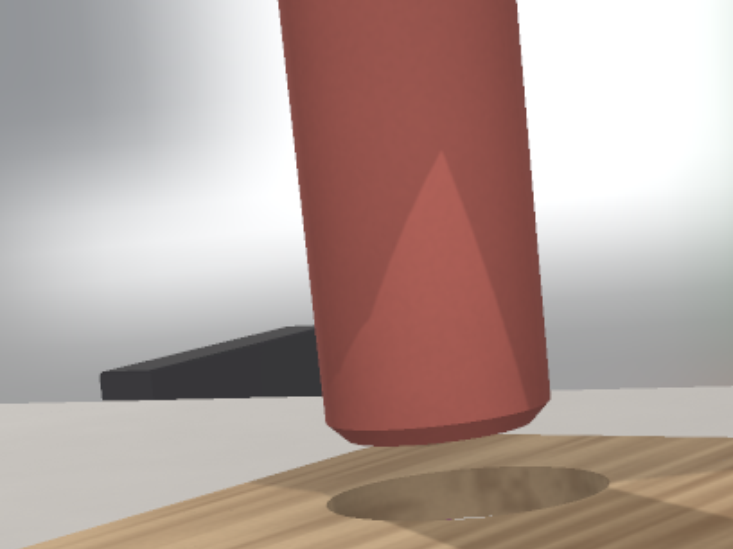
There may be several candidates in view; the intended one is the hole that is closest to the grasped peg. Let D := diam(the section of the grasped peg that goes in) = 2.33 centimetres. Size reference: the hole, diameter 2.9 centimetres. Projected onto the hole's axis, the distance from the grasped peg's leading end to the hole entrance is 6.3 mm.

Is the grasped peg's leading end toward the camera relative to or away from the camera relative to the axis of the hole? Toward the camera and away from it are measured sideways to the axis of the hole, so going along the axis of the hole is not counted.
Away
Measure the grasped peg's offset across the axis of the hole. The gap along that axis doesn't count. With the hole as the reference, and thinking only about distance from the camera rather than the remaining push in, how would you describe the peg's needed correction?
Closer to the camera
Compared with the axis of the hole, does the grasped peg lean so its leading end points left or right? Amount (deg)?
Right, 1°
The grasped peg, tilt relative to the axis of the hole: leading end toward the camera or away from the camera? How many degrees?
0°
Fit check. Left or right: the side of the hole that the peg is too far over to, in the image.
Left
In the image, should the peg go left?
No
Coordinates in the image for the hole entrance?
(466, 492)
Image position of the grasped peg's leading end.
(439, 428)
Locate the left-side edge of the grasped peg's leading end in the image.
(347, 438)
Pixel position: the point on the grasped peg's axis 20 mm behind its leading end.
(420, 233)
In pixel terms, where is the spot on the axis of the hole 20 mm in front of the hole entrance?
(451, 296)
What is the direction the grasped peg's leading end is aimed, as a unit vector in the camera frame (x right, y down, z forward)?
[0.12, 0.96, 0.24]
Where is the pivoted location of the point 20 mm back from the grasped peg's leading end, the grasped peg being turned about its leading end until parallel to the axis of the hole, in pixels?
(424, 233)
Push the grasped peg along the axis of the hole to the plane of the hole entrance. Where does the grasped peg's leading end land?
(444, 488)
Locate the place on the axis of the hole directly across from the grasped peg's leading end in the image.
(462, 431)
